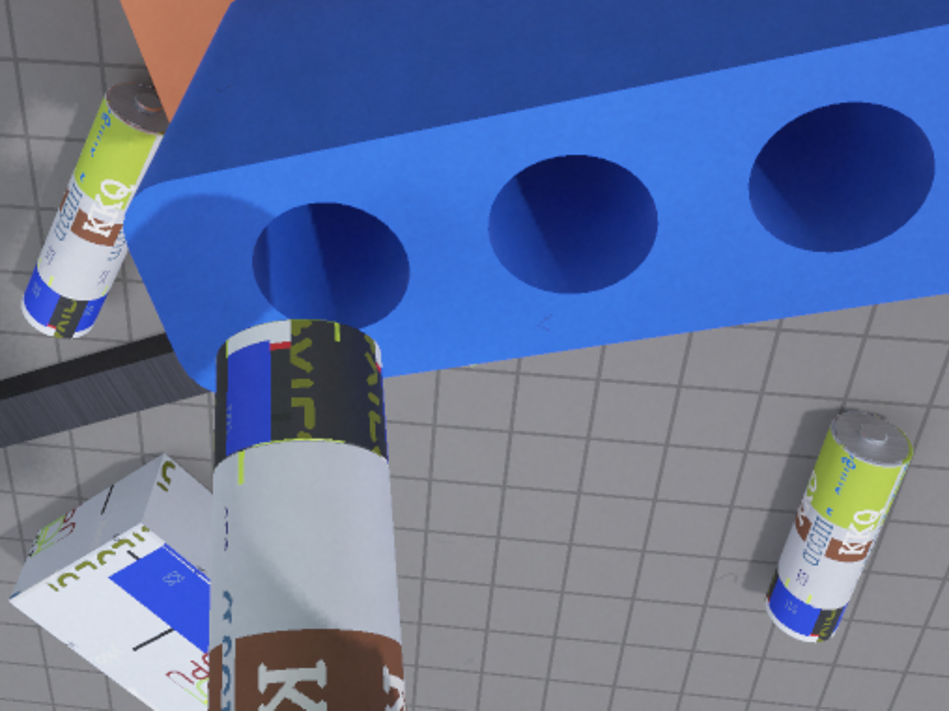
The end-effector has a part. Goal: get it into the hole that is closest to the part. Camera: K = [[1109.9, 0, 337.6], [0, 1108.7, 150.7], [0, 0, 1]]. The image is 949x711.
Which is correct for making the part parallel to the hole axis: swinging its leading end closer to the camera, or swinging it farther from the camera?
Farther
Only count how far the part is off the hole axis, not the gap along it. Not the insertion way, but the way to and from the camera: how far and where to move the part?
3 mm farther from the camera
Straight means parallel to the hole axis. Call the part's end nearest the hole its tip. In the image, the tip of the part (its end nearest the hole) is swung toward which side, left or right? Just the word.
left
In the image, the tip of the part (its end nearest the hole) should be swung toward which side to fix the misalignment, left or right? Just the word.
right
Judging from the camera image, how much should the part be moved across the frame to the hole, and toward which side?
1 mm toward the right
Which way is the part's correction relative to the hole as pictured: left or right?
Right
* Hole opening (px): (330, 269)
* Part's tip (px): (298, 354)
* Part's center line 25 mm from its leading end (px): (305, 662)
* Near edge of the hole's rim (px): (343, 204)
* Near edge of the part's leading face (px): (313, 315)
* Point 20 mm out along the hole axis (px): (304, 406)
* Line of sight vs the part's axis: 64°
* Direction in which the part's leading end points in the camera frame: [-0.04, -0.80, 0.59]
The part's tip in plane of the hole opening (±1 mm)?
No
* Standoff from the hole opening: 17 mm
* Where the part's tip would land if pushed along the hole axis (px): (321, 246)
